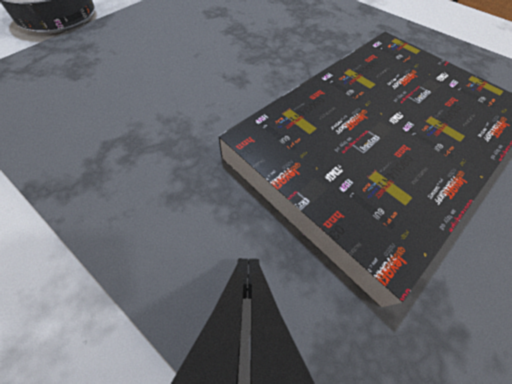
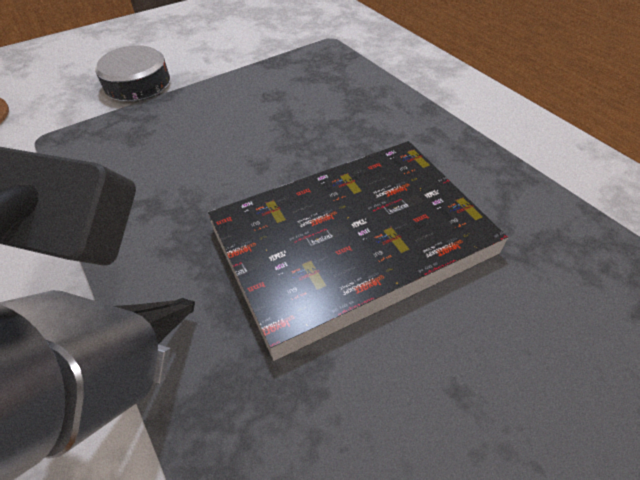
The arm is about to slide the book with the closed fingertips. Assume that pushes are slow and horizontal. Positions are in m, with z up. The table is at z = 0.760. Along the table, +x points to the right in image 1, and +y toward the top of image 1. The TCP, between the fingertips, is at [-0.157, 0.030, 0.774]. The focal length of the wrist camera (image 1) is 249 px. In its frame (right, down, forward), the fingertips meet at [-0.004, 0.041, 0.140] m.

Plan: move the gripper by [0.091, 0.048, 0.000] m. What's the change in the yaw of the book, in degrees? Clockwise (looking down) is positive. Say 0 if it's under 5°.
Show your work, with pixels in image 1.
The push goes from [248, 265] to [386, 194].
In image 1, it goes mostly right.
The center of mass is at [383, 131].
The push's line passes below the center of mass.
Pushing right, below the center of mass, turns it counterclockwise.
Answer: -14

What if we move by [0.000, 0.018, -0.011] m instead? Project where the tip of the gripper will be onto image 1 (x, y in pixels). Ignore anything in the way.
[248, 240]
